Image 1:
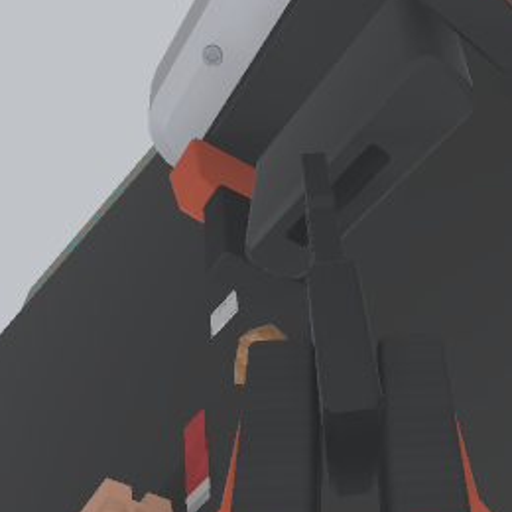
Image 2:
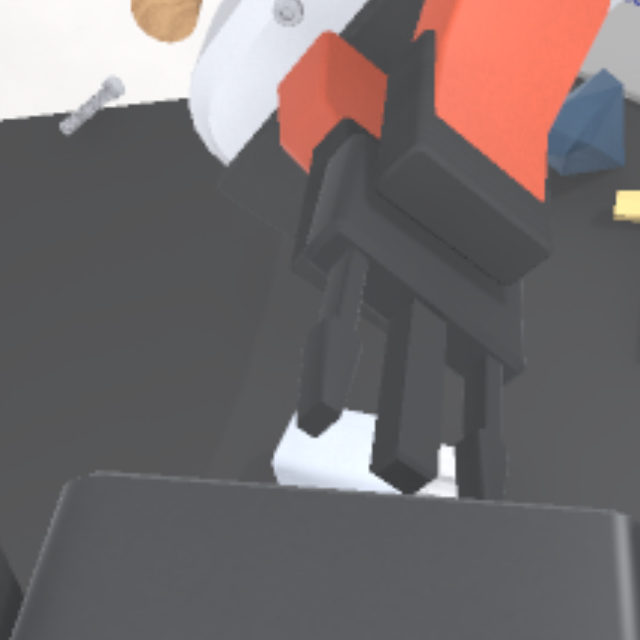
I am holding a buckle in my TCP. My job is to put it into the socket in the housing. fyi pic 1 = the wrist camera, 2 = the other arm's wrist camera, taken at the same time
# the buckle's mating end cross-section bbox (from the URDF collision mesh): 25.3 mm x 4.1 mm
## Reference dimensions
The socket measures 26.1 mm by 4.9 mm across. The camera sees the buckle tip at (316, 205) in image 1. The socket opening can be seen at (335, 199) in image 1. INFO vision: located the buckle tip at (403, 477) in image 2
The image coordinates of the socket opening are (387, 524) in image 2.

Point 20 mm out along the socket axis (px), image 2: (402, 367)
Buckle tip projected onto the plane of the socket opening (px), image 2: (400, 506)
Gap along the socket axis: 0.3 cm

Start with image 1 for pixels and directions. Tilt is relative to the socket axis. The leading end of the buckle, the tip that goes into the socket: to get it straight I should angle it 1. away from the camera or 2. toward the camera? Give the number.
1

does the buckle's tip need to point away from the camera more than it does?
yes
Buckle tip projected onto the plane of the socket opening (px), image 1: (316, 193)
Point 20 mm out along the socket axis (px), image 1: (335, 277)

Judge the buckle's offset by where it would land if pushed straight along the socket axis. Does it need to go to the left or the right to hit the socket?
right
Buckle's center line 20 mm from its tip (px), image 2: (415, 346)

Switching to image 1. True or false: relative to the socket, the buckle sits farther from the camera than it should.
False

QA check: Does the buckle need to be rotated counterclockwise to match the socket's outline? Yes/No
No

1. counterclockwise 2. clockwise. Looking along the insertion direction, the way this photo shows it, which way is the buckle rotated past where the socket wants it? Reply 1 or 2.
1
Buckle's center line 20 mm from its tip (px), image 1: (329, 294)

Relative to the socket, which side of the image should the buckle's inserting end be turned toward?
Right

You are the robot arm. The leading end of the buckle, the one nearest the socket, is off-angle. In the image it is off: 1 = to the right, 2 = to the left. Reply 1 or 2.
2
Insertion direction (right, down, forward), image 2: [-0.09, 0.80, -0.59]
